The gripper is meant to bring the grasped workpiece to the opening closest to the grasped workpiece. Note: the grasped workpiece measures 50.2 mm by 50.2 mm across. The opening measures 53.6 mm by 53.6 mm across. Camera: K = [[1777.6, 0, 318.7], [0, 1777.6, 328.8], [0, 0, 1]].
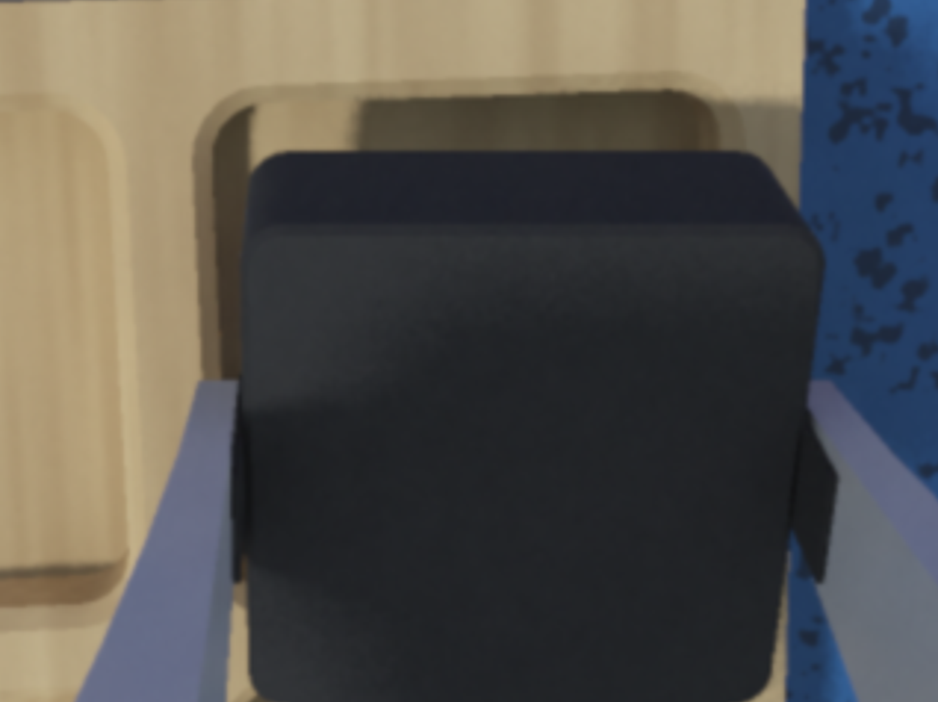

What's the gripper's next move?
Swing the grasped workpiece's back end 3.4 degrees to the right and 12.8 degrees toward the top of the picture, pivoting on its leading end. Shift the grasped workpiece 1.4 mm to the left. Then guide it straight in.
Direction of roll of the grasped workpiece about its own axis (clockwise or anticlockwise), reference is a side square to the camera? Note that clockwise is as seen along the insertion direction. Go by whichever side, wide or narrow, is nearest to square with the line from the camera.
clockwise
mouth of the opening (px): x=473, y=351
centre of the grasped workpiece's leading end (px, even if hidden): x=500, y=384
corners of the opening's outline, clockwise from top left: x=209, y=106, x=727, y=88, x=718, y=579, x=230, y=603
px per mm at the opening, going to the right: 9.4
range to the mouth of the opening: 18.9 cm
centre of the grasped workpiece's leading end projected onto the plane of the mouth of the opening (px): x=486, y=362
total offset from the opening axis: 1.8 mm
